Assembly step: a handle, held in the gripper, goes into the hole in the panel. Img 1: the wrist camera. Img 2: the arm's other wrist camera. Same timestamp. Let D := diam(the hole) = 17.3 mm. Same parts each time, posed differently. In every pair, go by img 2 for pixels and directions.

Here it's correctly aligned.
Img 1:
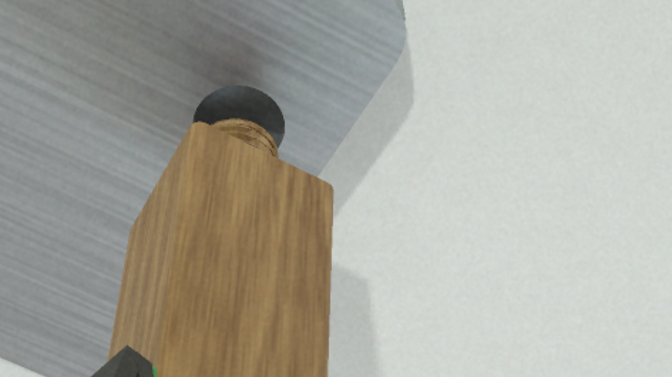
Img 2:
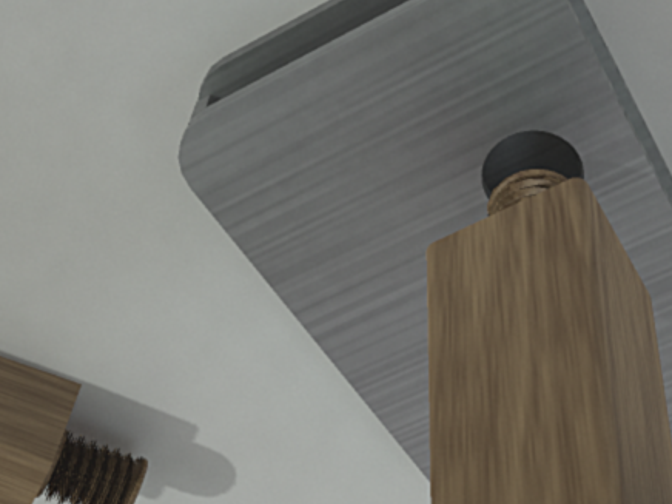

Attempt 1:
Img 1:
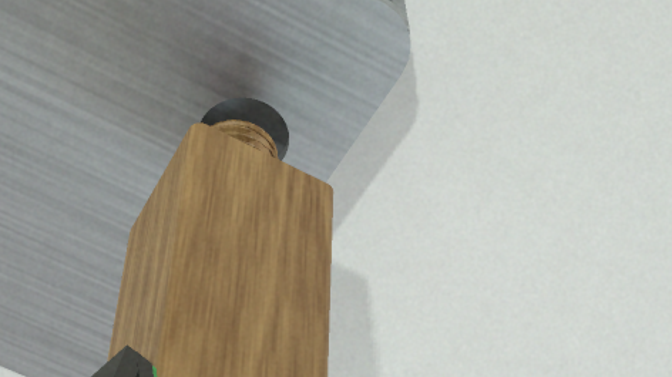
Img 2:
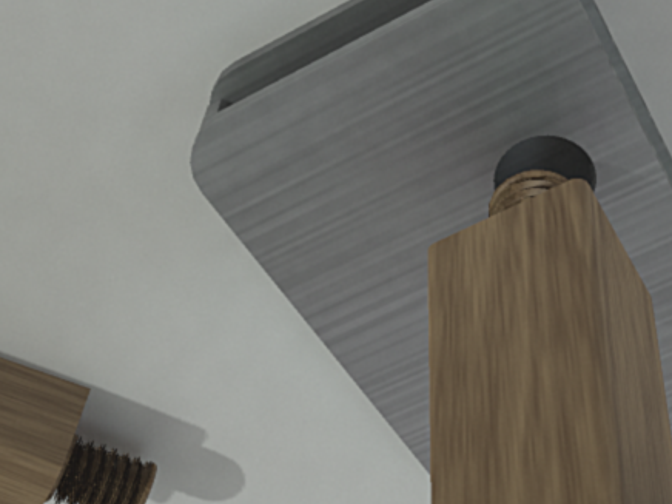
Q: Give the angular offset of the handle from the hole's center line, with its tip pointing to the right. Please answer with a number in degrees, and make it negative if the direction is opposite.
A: 0
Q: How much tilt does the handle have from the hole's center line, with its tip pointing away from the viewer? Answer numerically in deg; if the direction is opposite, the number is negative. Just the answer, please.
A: 0
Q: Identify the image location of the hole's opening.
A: (545, 181)

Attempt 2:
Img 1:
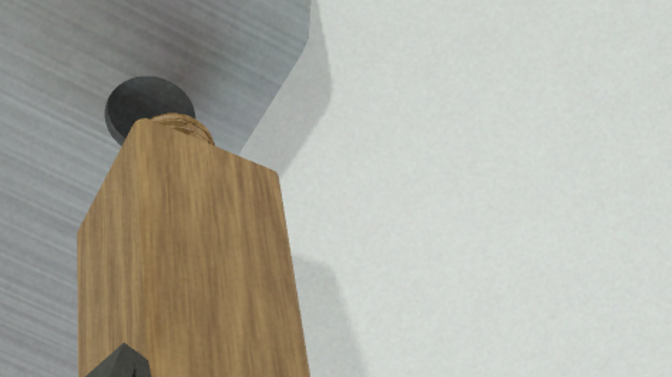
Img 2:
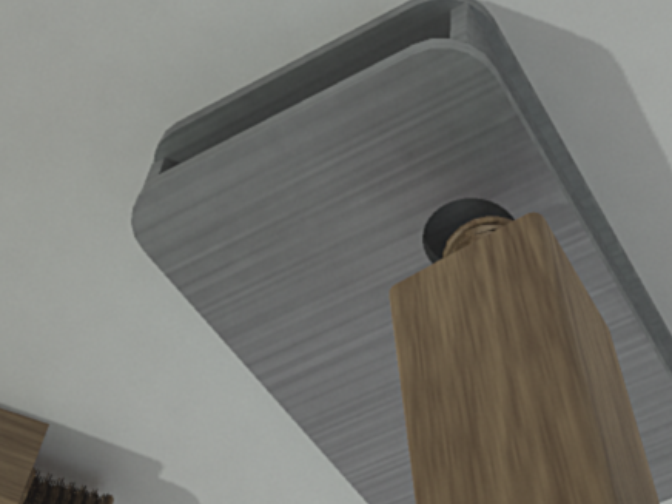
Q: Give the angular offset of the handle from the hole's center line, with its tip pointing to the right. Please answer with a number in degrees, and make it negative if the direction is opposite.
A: -5
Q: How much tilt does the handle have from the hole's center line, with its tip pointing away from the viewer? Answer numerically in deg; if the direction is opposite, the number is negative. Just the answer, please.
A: 7
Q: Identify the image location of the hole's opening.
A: (471, 240)

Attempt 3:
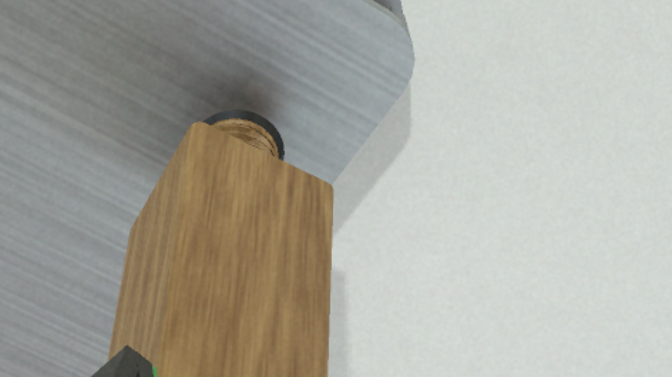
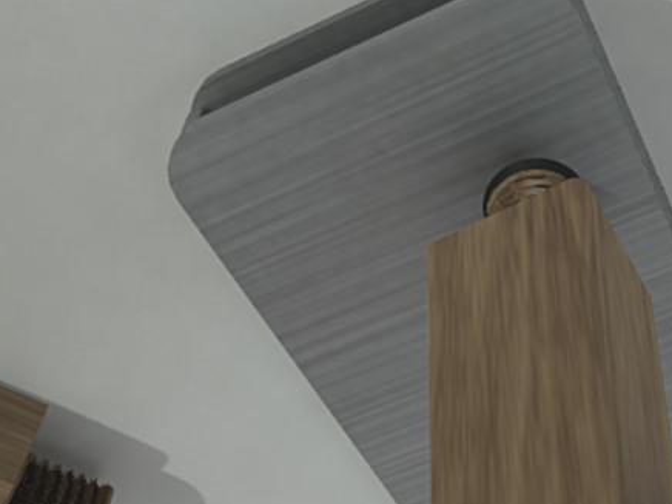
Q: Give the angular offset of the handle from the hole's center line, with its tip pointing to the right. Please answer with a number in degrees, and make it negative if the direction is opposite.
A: 0
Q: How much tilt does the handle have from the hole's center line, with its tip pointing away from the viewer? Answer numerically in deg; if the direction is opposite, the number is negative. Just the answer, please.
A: -2
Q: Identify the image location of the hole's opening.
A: (535, 206)

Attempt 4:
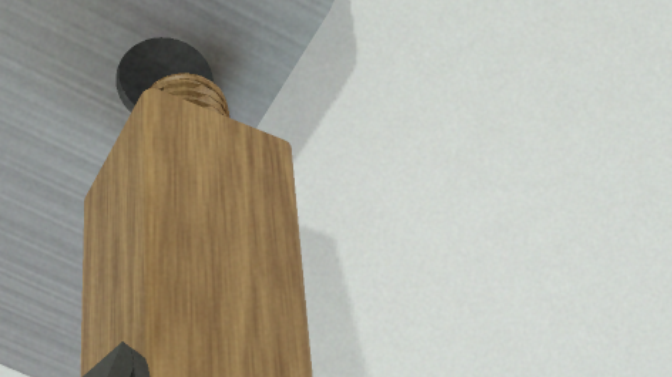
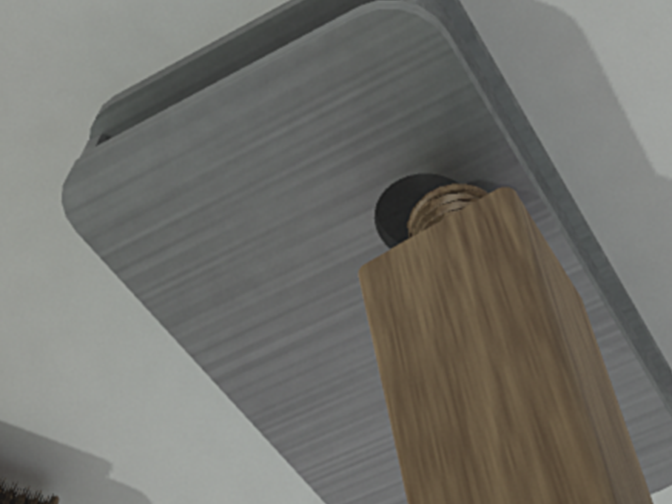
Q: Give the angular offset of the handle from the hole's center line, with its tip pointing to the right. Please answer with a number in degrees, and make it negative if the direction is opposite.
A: -9
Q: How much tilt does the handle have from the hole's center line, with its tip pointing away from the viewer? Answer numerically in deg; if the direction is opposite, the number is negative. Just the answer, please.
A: 2
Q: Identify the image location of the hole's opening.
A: (427, 219)

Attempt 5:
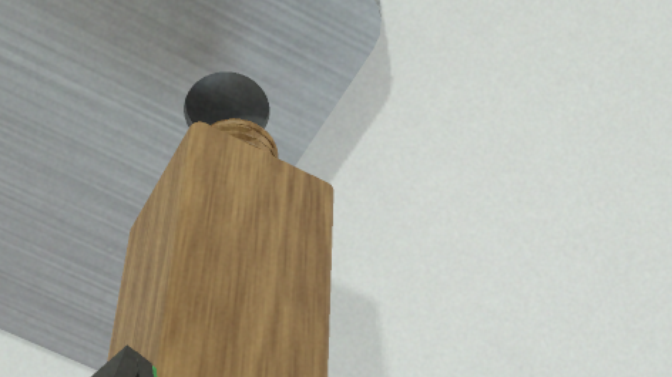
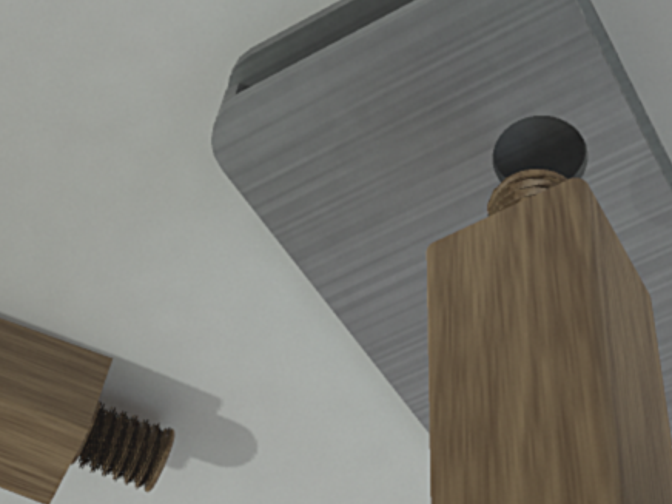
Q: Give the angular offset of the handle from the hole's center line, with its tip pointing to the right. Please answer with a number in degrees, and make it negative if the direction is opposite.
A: 0
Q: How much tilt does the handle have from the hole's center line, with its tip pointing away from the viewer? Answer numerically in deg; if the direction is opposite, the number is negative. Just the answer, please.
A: 0
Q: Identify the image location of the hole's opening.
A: (540, 158)
